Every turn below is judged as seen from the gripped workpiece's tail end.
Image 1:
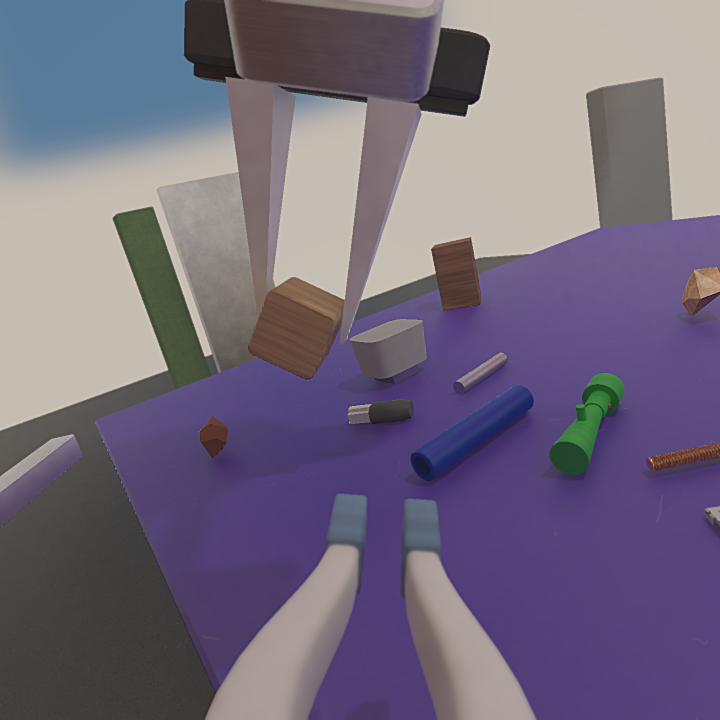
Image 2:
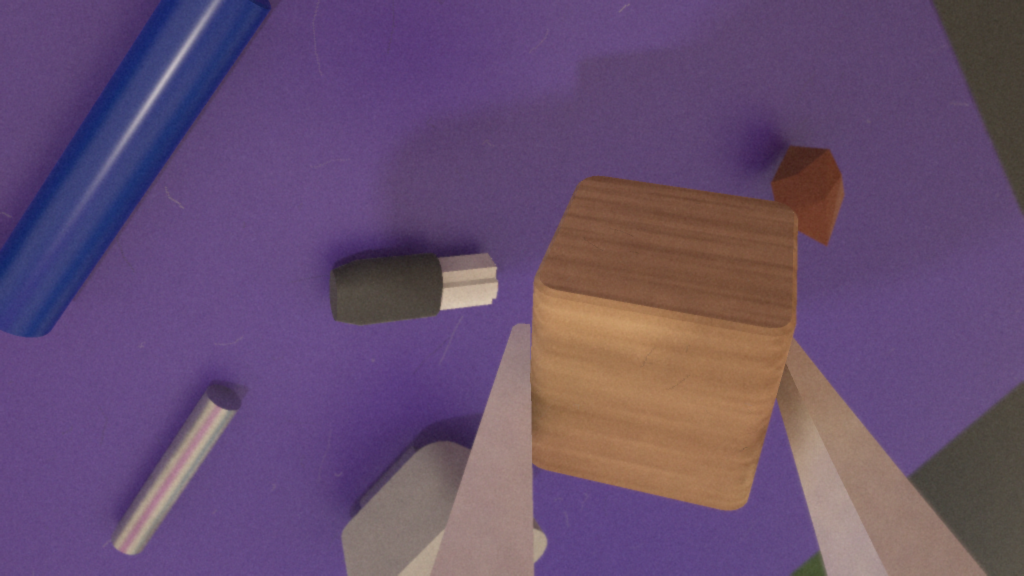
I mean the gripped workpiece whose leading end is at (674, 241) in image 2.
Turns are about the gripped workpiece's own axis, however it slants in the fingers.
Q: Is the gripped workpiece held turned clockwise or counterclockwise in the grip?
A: Counterclockwise
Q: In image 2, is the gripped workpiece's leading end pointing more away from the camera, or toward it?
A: Toward
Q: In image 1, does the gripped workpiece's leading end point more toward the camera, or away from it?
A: Toward
